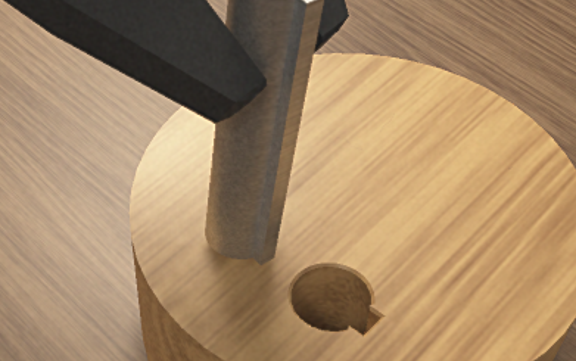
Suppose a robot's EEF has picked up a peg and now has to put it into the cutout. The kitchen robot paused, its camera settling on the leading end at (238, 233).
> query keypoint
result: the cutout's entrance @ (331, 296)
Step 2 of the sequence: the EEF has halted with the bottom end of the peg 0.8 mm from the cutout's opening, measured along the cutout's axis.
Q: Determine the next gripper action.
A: Swing the peg's rear end 4 deg to the left and 3 deg toward the viewer, pivoting on its leading end. Roll it 10 deg anticlockwise, as seen from its rear end. Move the peg 19.8 mm to the right and 13.4 mm toward the viewer. Then guide it straight in.
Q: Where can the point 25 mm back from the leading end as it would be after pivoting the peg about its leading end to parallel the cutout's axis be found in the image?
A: (241, 144)
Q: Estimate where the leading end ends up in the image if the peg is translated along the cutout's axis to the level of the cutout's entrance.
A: (238, 236)
